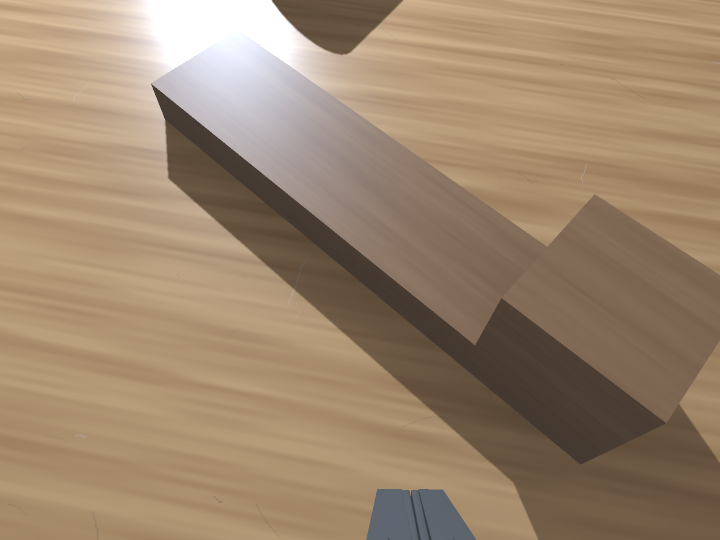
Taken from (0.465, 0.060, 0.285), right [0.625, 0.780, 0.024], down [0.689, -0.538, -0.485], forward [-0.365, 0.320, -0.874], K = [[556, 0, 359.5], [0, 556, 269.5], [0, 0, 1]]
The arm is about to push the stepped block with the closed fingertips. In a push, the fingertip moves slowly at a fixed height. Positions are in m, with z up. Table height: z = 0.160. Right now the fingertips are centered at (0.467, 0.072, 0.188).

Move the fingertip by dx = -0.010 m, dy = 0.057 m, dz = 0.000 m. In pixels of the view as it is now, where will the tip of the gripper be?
(592, 297)

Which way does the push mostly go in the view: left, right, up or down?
up

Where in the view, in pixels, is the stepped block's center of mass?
(430, 236)

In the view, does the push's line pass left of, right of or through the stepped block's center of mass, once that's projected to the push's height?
Right of it

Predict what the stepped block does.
It slides, and turns counterclockwise by about 20° (seen from above).

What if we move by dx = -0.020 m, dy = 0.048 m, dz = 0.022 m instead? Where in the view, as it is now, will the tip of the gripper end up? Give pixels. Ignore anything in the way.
(558, 222)

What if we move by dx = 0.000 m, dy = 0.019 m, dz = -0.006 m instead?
(486, 466)
